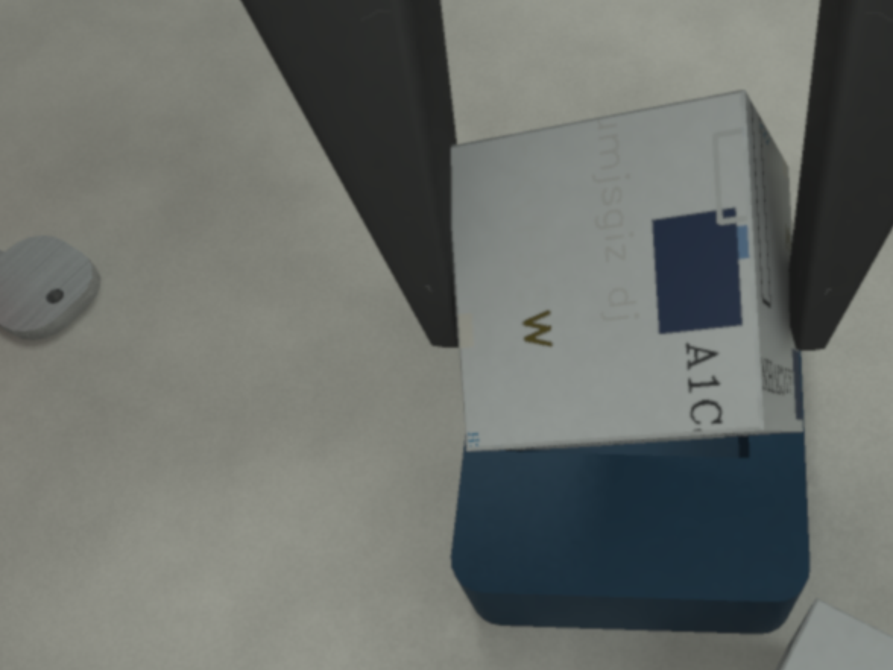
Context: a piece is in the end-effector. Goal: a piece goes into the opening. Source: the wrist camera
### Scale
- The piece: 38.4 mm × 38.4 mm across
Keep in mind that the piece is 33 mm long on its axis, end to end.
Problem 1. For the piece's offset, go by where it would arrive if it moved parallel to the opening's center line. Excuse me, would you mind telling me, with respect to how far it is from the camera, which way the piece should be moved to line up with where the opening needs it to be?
Farther from the camera

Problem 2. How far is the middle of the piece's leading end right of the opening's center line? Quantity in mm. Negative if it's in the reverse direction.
6.6

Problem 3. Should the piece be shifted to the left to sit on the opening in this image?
Yes

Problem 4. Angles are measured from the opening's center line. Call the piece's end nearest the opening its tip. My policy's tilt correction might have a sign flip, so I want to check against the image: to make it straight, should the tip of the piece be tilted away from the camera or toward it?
The tip should be tilted toward the camera.

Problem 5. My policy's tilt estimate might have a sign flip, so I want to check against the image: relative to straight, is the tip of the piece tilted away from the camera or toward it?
The tip is tilted away from the camera.

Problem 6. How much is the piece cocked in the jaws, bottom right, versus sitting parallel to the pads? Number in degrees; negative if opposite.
18

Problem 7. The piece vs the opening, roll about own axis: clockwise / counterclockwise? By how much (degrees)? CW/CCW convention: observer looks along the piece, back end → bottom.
1° counterclockwise

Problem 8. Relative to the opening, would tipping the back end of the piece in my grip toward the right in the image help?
Yes

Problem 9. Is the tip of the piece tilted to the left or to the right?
The tip is tilted to the right.
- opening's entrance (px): (631, 350)
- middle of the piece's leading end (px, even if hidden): (670, 315)
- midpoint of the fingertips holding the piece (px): (628, 327)
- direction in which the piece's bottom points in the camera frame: [0.32, -0.06, 0.94]
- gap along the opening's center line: 33.4 mm
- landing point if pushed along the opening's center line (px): (665, 418)
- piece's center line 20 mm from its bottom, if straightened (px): (675, 228)
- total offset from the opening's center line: 16.1 mm
